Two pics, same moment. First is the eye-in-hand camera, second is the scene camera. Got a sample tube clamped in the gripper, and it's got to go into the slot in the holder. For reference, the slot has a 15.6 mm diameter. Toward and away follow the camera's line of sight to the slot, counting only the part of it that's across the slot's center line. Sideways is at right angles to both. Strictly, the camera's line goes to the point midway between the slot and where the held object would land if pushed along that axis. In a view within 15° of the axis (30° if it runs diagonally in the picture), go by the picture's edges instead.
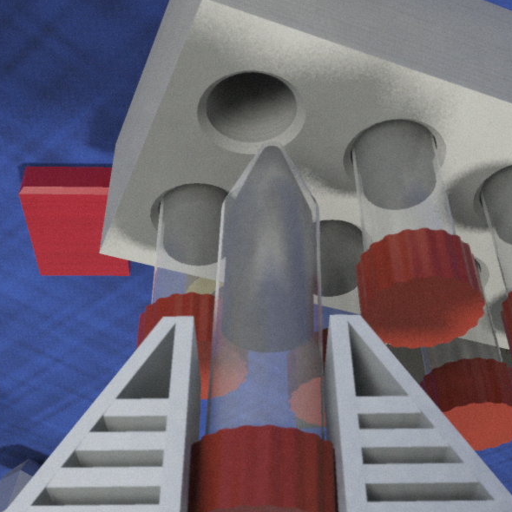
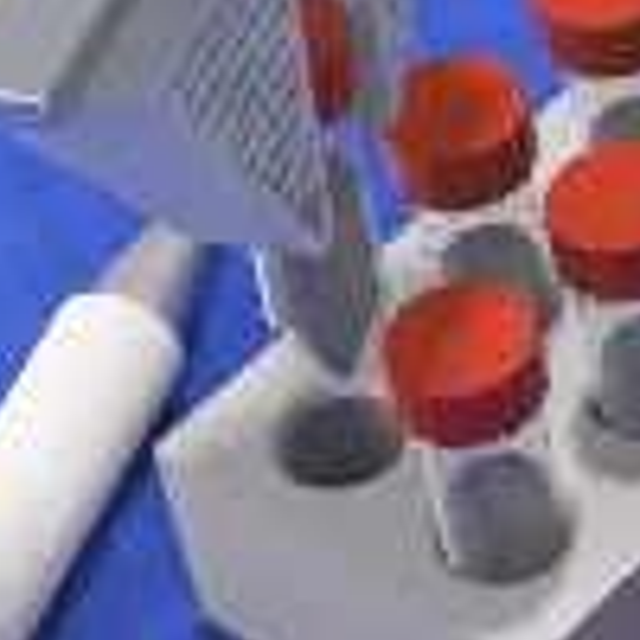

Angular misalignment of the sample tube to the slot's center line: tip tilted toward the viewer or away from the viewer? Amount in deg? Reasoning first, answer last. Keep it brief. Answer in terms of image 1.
Tip at [272, 148]
50 mm back along its center line: [264, 437]
If it were straight, that would be at [282, 426]
The difference has a component of 11.5 px away from the viewer
At about 3.89 px/mm, that's 11.5 / 3.89 = 3.0 mm
Its rear end leans asin(3.0 / 50) = 3° that way, so its tip points toward the viewer
=> toward, 3°
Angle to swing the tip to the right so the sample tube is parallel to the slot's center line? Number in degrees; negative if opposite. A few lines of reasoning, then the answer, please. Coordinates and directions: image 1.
Tip at [272, 148]
50 mm back along its center line: [264, 437]
If it were straight, that would be at [282, 426]
The difference has a component of 17.5 px to the left
At about 8.06 px/mm, that's 17.5 / 8.06 = 2.2 mm
Its rear end leans asin(2.2 / 50) = 3° that way, so its tip points to the right
=> -3
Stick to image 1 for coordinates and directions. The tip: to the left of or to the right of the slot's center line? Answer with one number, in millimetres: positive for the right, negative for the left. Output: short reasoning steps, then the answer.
Tip at [272, 148], slot at [251, 114]
Gap along the axis ≈ 8.4 mm
Pushed straight in, it lands at [270, 115]
Its miss has a component of 19.2 px to the right
Scale that way ≈ 5.87 px/mm
Offset = 19.2 / 5.87 = 3.3 mm
=> 3.3
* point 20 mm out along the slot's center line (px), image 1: [252, 199]
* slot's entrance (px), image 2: [344, 434]
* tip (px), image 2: [343, 369]
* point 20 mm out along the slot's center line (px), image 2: [314, 325]
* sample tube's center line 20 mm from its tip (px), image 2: [320, 265]
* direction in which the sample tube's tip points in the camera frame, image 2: [-0.01, 0.71, 0.71]
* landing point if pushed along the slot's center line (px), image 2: [356, 414]
